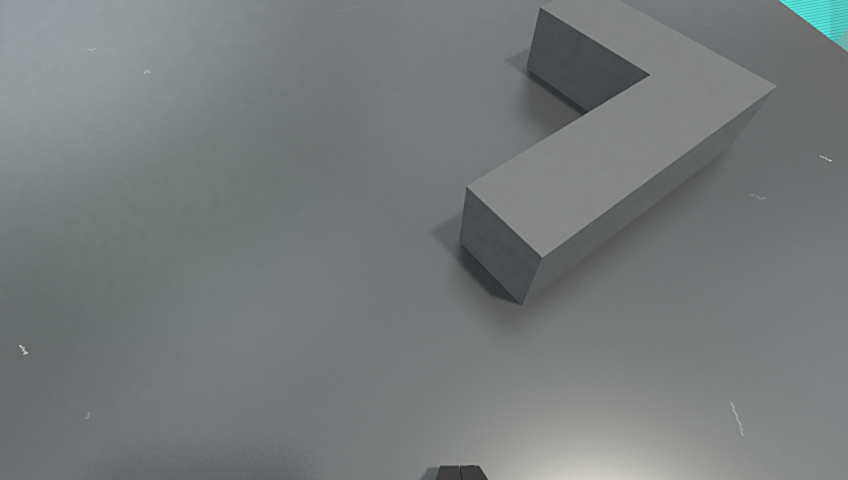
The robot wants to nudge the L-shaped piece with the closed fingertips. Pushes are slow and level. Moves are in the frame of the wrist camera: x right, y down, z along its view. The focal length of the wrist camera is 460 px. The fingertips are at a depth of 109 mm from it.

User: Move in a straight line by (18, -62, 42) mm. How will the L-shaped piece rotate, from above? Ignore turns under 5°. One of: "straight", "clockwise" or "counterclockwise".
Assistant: clockwise
